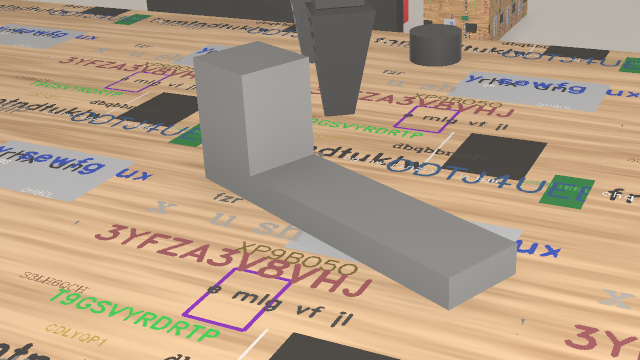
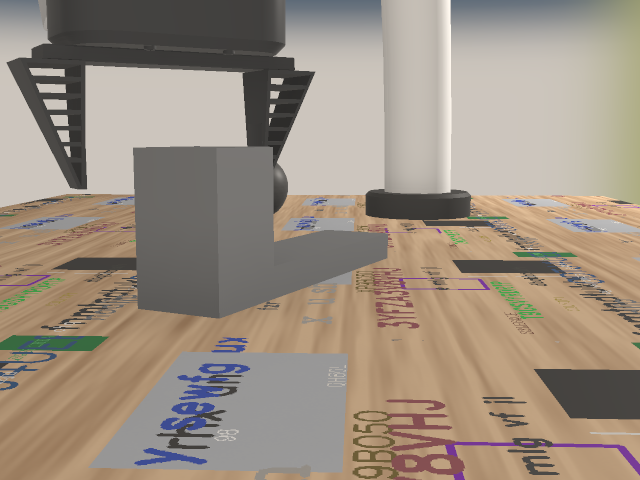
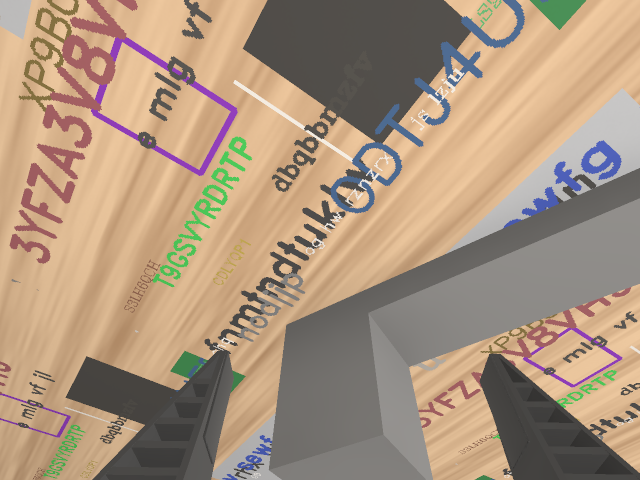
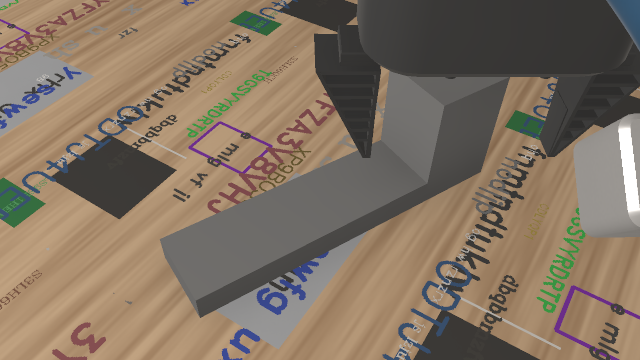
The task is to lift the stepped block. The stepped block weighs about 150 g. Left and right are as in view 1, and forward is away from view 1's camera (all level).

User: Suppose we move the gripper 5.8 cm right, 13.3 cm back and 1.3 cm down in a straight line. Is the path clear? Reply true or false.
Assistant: true
